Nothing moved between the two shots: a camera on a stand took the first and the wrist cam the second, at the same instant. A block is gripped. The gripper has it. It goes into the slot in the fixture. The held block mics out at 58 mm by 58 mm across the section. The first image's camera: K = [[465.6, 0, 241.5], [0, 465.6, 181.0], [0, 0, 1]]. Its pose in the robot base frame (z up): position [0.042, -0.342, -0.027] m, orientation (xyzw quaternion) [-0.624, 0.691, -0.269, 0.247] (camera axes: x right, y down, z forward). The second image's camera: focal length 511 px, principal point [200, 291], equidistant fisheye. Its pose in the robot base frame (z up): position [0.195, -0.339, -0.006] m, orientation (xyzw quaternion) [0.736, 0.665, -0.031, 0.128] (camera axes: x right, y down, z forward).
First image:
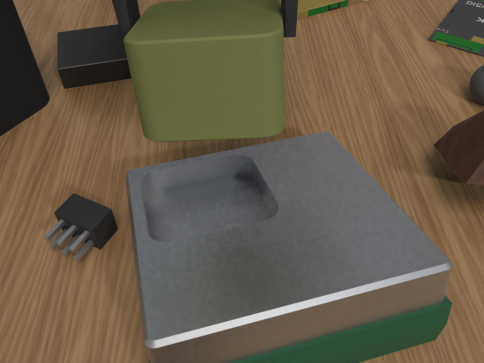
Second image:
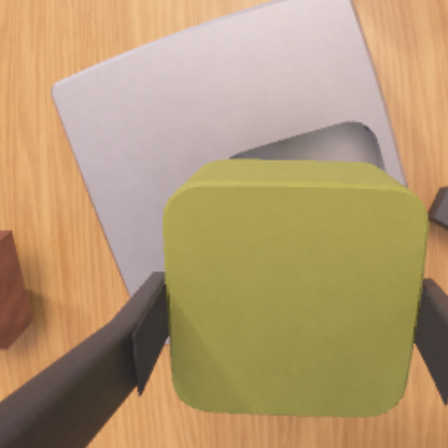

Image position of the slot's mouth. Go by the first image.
[205, 193]
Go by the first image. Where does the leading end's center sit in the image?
[218, 109]
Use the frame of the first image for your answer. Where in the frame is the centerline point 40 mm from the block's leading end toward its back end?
[208, 16]
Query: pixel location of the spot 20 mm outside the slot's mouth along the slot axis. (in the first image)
[200, 158]
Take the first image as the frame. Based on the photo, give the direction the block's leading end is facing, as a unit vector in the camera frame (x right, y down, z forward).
[0.07, 0.83, 0.56]
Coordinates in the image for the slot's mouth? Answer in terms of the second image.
[314, 214]
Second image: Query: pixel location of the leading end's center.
[290, 256]
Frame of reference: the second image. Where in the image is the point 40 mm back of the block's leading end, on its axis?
[294, 311]
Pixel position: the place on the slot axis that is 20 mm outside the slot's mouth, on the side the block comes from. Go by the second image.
[318, 227]
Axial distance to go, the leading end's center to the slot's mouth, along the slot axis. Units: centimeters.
4.3 cm
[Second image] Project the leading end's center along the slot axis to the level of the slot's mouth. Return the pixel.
[287, 222]
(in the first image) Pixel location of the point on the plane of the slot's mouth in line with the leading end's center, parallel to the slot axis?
[226, 188]
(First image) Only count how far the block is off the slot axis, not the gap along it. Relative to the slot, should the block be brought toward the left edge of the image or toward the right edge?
It should be brought toward the left edge.
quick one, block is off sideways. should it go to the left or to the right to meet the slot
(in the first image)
to the left
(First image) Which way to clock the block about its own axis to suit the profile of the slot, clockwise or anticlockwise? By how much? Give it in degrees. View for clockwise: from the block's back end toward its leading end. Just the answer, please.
anticlockwise, 17°
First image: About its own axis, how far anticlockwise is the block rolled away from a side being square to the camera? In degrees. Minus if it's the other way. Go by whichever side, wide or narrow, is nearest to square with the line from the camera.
-7
